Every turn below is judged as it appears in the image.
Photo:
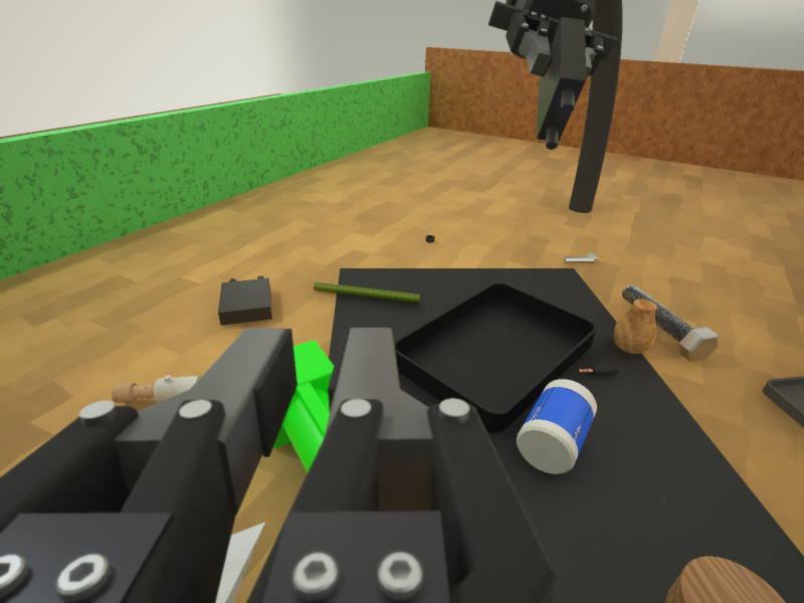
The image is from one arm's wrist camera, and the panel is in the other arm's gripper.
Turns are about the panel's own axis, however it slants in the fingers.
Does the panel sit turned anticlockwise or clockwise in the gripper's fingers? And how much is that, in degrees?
9.0° anticlockwise

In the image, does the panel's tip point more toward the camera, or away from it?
Toward
